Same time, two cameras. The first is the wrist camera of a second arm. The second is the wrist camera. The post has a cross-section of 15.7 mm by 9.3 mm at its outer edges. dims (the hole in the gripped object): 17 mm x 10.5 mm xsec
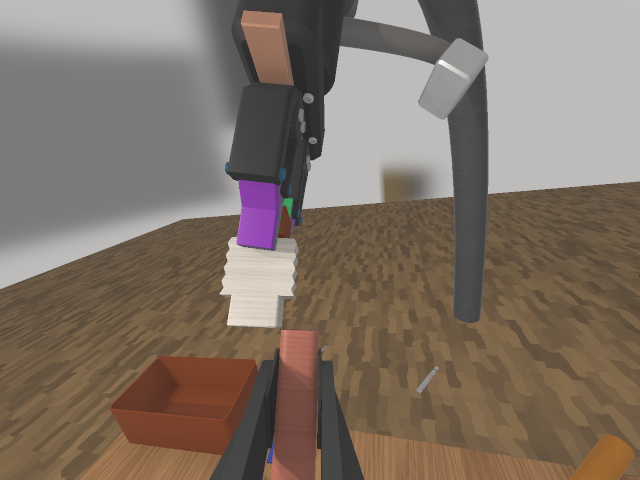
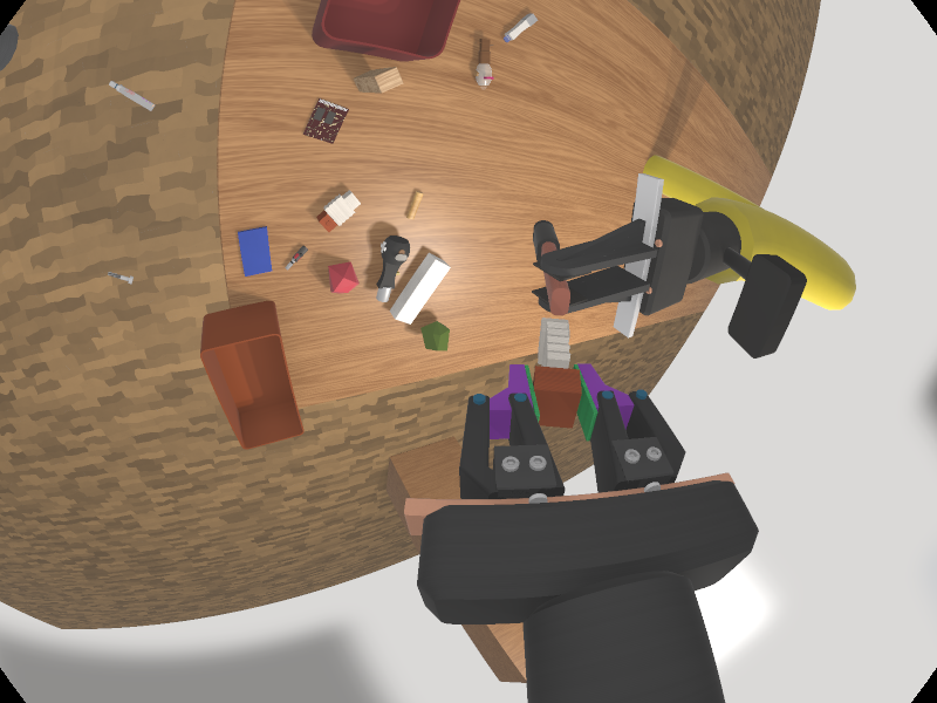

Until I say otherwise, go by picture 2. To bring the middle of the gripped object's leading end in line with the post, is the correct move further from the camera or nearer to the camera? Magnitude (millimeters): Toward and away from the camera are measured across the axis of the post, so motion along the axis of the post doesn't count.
18 mm nearer

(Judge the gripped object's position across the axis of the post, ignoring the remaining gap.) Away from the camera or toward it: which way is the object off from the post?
away

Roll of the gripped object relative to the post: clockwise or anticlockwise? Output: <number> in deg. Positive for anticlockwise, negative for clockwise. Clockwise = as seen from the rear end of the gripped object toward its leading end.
+0.4

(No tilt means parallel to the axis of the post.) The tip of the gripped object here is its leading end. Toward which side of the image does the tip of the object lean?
Right

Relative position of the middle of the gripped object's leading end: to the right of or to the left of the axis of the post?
left
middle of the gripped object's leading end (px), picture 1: (255, 326)
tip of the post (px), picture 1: (300, 329)
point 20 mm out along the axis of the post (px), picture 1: (302, 281)
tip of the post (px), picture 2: (560, 302)
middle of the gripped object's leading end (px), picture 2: (553, 334)
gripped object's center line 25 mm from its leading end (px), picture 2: (553, 365)
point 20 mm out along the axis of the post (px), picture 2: (565, 324)
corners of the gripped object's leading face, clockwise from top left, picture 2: (541, 317), (568, 319), (563, 351), (538, 349)
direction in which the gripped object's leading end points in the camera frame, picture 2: [0.17, -0.61, 0.78]
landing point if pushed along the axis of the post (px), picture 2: (552, 334)
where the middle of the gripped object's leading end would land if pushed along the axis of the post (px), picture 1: (255, 328)
